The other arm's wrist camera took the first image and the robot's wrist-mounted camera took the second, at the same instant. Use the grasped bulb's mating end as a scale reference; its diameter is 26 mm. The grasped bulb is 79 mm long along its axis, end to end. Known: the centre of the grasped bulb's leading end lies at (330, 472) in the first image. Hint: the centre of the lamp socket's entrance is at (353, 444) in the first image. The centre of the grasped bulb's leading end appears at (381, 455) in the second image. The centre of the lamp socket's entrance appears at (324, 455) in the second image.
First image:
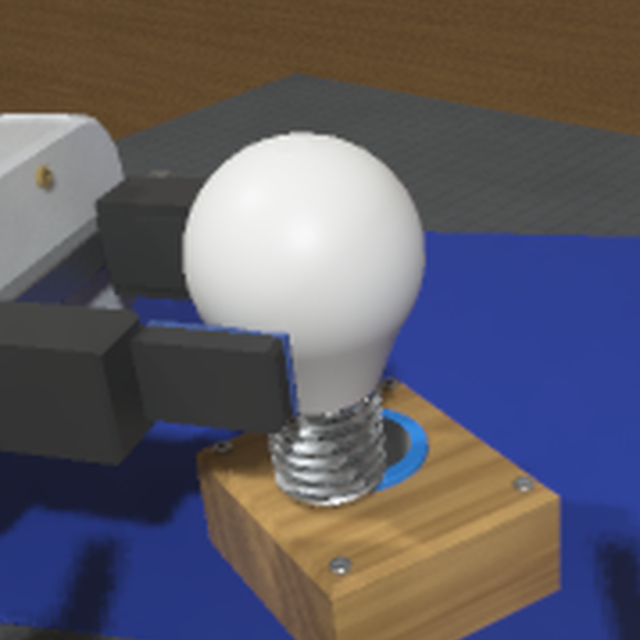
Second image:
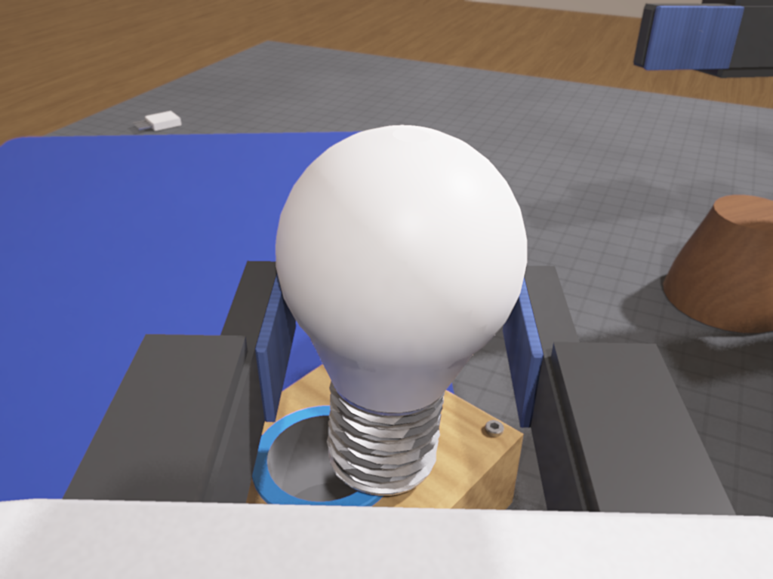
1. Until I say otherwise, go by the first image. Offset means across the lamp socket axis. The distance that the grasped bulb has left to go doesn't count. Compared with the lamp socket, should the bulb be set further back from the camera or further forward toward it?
Further back
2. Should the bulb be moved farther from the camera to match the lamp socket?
Yes
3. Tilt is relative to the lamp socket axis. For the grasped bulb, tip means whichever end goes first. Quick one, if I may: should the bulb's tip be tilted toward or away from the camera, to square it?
Toward
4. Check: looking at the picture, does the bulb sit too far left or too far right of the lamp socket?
Too far left
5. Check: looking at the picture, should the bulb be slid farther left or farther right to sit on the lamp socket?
Farther right
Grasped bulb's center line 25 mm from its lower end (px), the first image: (319, 381)
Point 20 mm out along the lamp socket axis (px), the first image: (345, 371)
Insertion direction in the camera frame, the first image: [0.09, 0.85, 0.52]
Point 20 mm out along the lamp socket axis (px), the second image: (320, 393)
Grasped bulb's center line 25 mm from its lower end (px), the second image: (388, 374)
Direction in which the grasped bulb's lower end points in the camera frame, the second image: [-0.07, 0.84, 0.54]
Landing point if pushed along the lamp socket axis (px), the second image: (381, 458)
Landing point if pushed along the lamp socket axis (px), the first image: (331, 476)
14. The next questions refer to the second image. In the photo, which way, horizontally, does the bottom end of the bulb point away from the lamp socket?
Left
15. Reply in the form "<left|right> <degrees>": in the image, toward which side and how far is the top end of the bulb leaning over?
right 4.0
